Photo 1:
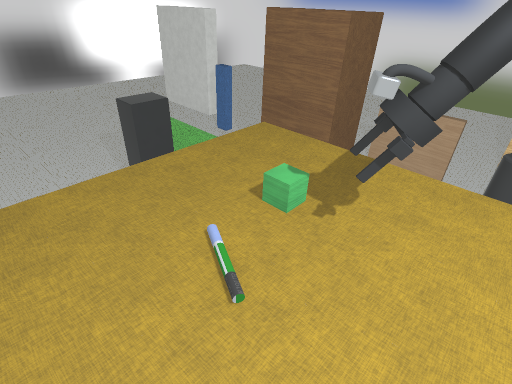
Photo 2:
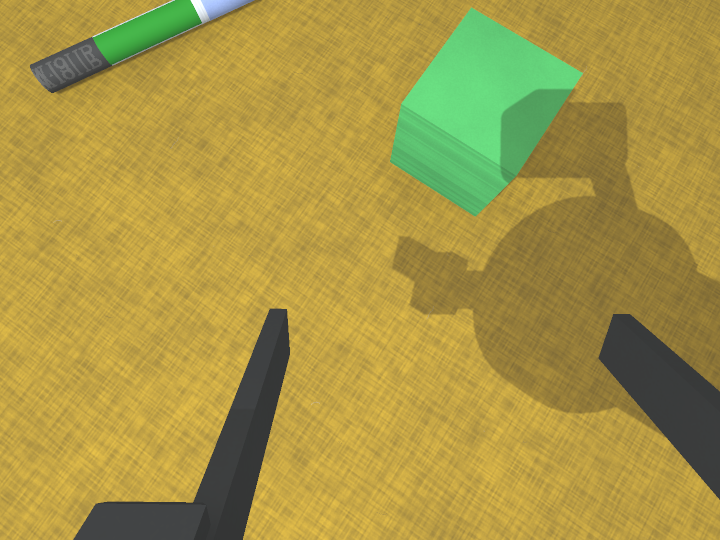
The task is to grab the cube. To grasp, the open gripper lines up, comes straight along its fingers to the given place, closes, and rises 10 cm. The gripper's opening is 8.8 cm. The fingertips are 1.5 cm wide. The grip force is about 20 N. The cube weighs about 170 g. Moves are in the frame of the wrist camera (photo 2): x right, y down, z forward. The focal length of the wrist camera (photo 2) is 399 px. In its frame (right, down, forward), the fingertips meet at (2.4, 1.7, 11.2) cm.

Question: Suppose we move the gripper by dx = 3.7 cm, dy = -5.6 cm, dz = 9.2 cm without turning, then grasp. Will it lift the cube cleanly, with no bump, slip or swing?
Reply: No

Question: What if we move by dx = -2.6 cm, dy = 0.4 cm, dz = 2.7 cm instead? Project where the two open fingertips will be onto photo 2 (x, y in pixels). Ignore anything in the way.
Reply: (227, 330) and (481, 334)

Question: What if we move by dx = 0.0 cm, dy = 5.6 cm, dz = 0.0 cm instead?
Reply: (289, 530) and (603, 533)
